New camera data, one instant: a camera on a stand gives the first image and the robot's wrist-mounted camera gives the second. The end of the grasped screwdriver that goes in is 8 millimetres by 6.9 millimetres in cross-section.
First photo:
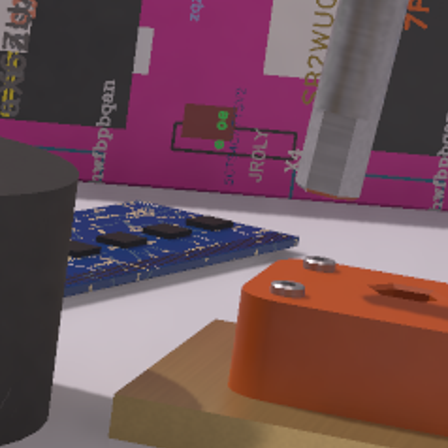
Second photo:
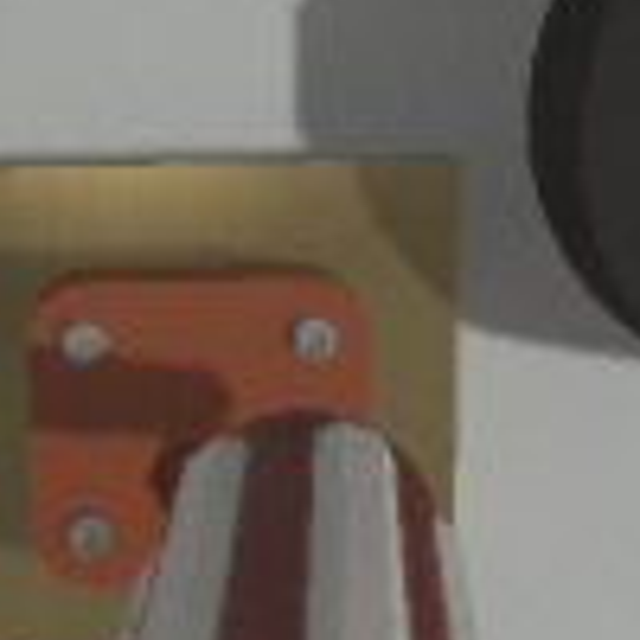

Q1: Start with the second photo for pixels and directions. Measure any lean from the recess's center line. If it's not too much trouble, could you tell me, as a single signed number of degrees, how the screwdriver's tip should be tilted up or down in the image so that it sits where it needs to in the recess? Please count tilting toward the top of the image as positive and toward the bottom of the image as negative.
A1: -2°
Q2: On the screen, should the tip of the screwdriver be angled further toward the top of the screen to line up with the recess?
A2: No
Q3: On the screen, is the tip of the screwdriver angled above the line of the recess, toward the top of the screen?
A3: Yes
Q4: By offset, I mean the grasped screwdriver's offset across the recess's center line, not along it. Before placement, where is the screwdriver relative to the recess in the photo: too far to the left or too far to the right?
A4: It's too far to the right.
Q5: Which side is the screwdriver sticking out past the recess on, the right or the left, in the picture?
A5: right
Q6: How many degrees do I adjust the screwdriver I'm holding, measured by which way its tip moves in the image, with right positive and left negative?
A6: -5°
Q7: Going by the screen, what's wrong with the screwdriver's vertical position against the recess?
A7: It's high
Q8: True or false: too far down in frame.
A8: False
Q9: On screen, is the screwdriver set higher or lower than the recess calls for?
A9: higher
